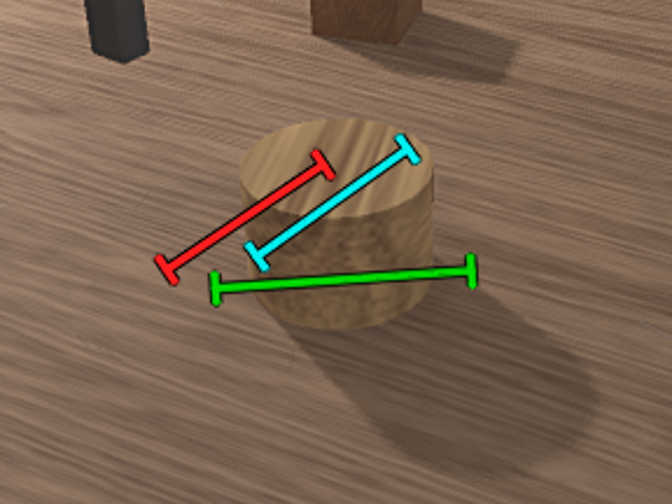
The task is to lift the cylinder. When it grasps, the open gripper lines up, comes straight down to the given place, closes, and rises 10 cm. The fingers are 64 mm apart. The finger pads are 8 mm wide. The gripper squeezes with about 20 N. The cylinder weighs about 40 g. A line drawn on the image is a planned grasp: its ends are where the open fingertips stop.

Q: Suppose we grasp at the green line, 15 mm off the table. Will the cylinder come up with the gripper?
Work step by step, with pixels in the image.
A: Open fingertips: [215, 288] and [471, 270]
Way in: clear.
The fingers overlap it by 20 mm from their tips.
They only catch its edge, so the first finger pushes it aside.
Answer: No
